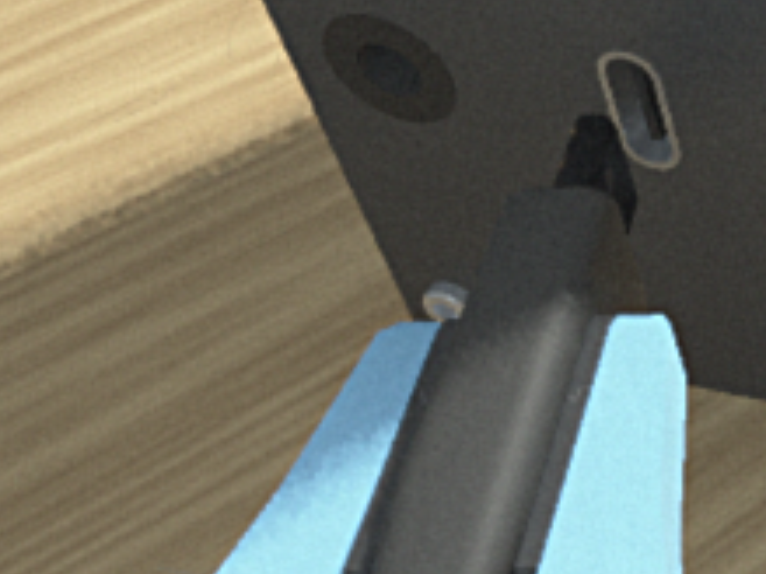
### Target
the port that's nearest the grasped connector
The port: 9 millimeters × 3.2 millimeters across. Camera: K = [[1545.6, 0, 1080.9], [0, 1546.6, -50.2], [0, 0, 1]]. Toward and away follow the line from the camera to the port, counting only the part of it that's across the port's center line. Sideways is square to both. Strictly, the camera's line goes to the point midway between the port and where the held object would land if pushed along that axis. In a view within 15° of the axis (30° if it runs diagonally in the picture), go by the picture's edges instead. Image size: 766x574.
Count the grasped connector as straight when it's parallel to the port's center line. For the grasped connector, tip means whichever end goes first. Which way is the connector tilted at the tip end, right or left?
Left
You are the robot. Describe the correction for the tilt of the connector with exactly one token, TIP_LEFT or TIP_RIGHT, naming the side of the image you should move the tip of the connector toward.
TIP_RIGHT
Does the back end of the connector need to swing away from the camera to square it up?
Yes
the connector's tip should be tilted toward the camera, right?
yes
